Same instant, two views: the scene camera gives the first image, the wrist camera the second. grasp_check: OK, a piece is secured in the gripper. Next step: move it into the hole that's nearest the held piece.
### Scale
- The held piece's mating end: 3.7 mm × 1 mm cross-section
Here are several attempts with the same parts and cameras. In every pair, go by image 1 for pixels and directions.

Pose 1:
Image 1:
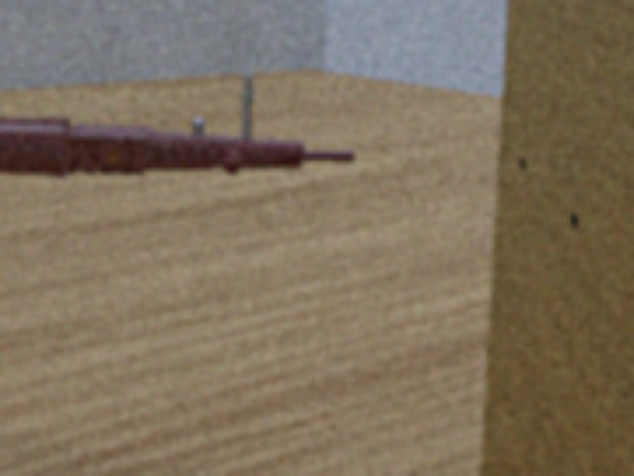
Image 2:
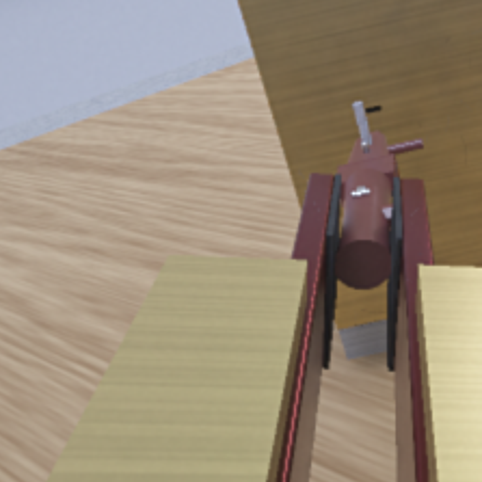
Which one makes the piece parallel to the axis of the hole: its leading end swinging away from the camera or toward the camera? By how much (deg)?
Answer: 0°

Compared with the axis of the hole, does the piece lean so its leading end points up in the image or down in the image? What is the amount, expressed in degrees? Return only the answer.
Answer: 0°

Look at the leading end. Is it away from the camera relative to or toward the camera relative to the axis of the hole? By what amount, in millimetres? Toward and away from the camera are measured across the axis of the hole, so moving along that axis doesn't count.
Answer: 0.0 mm

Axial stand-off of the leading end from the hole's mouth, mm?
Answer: 21.7 mm

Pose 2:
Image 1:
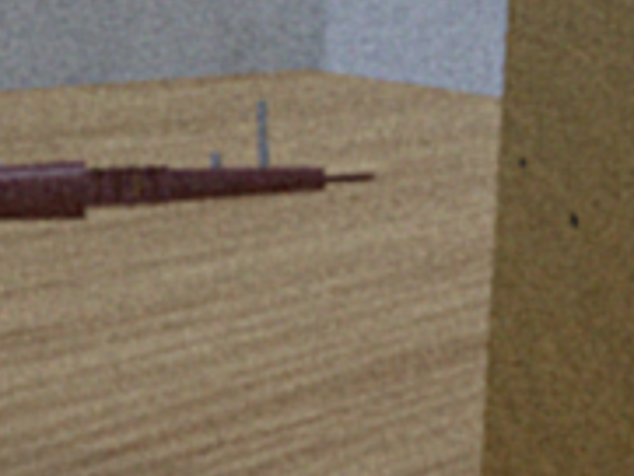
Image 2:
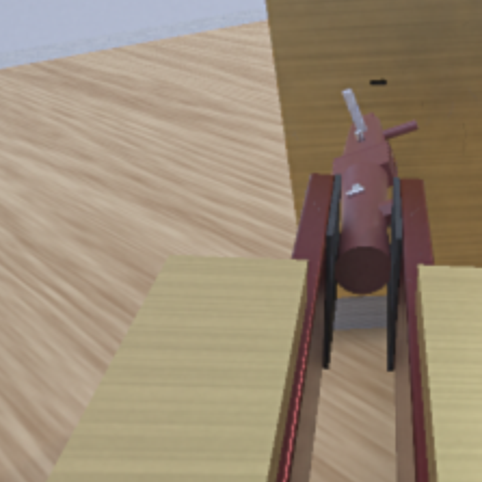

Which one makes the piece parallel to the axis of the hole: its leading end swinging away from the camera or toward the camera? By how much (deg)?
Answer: Toward, 5°

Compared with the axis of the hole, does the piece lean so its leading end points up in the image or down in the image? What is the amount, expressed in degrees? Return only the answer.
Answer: Up, 4°

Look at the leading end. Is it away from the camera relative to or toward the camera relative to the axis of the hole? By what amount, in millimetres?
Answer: Away, 1.5 mm

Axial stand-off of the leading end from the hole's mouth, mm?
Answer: 19.3 mm

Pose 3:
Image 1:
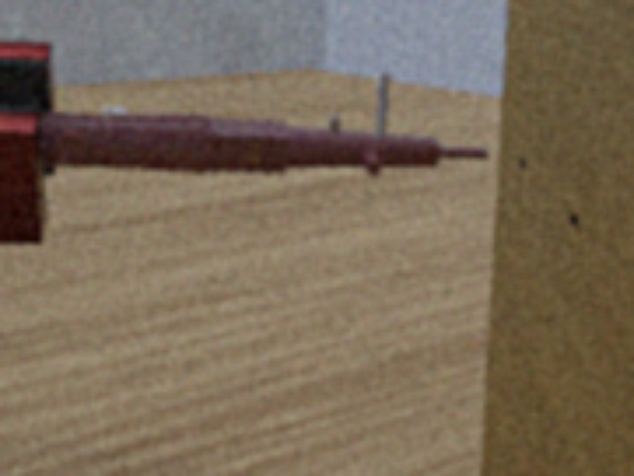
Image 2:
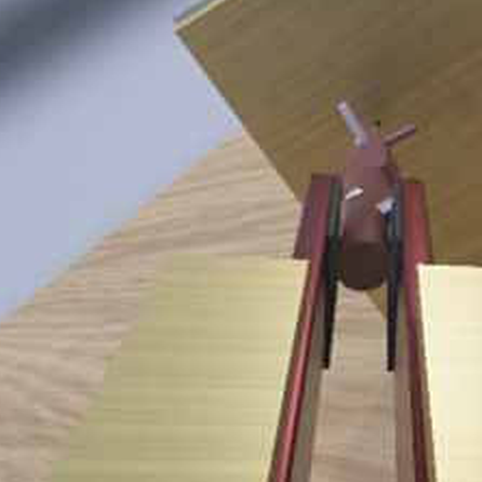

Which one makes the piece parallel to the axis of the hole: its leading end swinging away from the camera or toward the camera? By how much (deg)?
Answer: 0°

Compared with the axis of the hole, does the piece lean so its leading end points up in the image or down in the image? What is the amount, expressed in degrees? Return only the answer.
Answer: 0°

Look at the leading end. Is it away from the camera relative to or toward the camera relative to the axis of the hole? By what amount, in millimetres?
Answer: Toward, 0.1 mm

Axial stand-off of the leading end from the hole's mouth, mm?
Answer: 4.8 mm
